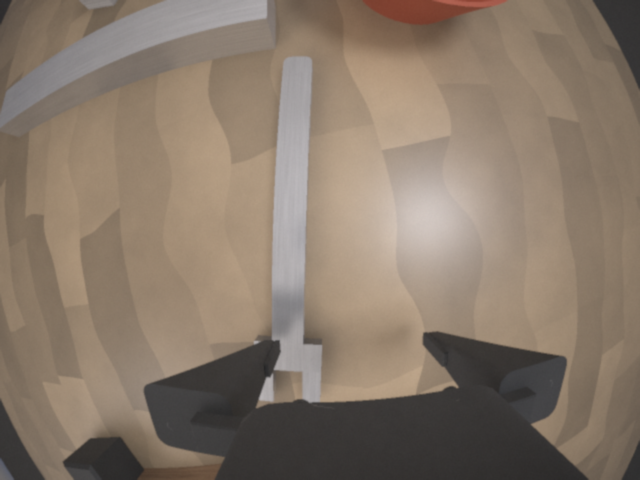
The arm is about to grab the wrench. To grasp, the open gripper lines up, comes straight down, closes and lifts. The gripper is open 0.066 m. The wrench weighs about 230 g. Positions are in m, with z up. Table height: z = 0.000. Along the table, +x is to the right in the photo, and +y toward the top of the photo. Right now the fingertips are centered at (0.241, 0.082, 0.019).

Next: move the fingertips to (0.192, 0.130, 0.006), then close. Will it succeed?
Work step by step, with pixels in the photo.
Open fingertips: (190, 241) and (318, 236)
Their height above the table: 0.006 m
Way in: clear.
The fingers overlap it by 0.003 m from their tips.
Width at the pads: 0.015 m
Once gripped, the pads press on it head-on.
Weight: about 230 g
Center of mass: (290, 244), 0.004 m horizontally from the middle of where it's gripped
The pads can hold that.
Answer: Yes.
